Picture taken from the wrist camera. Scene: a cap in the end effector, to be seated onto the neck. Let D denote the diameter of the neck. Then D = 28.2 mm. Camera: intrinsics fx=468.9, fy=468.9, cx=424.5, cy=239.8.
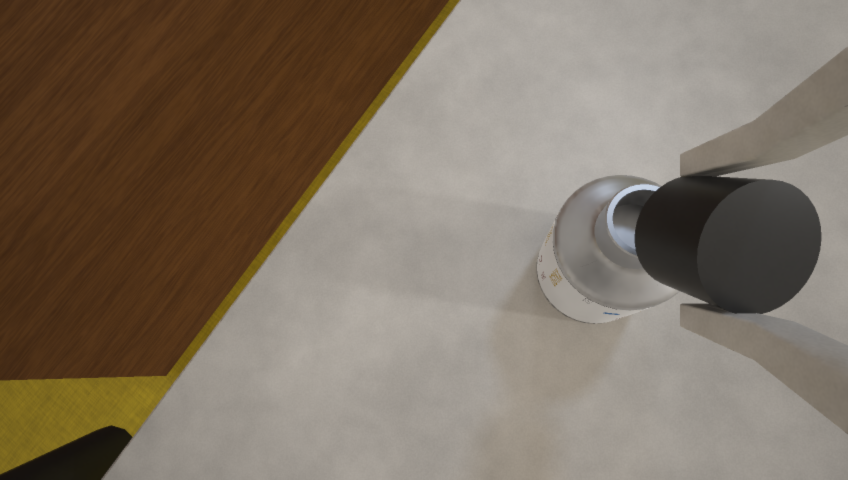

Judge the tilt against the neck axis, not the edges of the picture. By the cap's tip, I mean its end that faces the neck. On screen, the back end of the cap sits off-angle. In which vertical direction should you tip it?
Up
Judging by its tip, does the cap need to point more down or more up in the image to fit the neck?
down
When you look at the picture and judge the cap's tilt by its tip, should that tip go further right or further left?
The tip should go further right.
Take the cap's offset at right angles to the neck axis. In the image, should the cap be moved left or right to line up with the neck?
Left
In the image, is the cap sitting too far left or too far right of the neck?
Right
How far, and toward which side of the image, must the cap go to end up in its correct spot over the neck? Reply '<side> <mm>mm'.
left 2.3mm
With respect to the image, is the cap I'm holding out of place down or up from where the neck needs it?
down
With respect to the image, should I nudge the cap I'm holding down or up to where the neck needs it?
up
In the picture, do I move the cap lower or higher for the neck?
Move it higher in the picture.
